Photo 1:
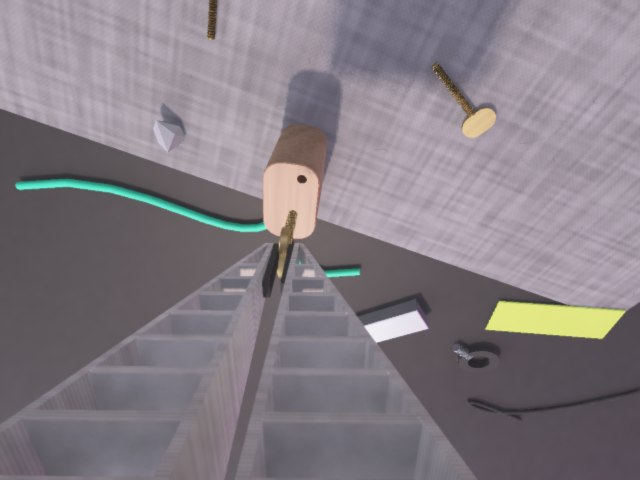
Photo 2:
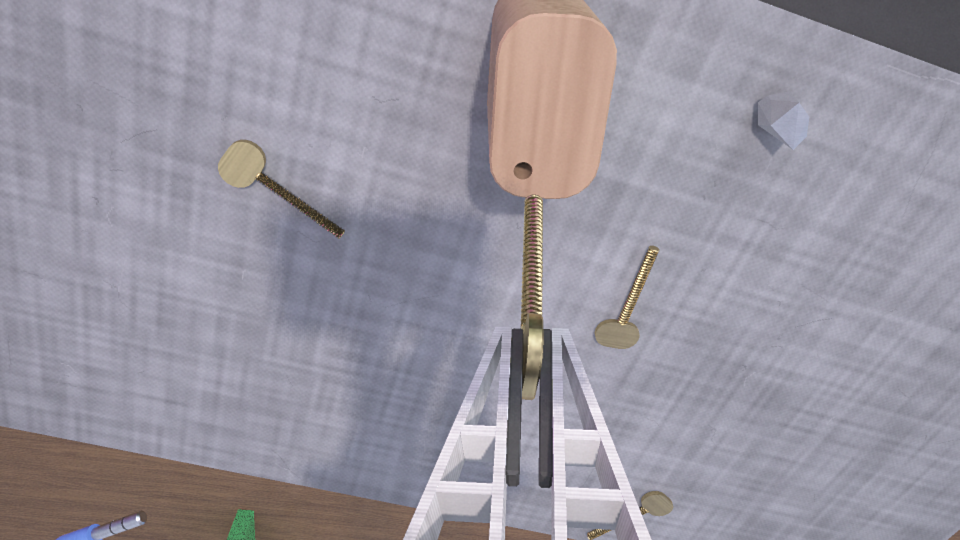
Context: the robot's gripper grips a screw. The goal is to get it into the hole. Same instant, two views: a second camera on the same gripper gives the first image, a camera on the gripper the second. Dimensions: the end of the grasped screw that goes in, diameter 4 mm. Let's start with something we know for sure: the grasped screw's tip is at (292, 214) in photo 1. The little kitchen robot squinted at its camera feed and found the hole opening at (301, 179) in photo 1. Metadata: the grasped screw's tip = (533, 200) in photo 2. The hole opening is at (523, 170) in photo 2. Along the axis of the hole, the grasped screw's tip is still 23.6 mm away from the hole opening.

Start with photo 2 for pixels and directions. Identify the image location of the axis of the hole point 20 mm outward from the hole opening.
(528, 207)
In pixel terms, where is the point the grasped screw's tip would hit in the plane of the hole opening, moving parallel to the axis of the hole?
(526, 157)
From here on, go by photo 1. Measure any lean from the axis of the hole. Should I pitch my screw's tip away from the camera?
No.
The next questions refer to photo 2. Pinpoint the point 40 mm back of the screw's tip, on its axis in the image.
(530, 362)
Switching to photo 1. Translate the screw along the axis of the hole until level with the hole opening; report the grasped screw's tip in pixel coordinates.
(300, 185)
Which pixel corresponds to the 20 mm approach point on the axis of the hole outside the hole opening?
(295, 202)
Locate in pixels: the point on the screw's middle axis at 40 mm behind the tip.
(283, 254)
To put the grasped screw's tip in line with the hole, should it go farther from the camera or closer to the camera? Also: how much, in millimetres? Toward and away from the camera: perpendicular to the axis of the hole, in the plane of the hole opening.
Closer, 4 mm
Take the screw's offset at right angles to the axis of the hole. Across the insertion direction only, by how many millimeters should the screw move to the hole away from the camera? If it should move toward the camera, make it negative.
-4 mm
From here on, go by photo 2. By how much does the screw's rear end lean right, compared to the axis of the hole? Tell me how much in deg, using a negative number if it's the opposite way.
-7
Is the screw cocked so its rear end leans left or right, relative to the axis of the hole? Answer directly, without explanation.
Left
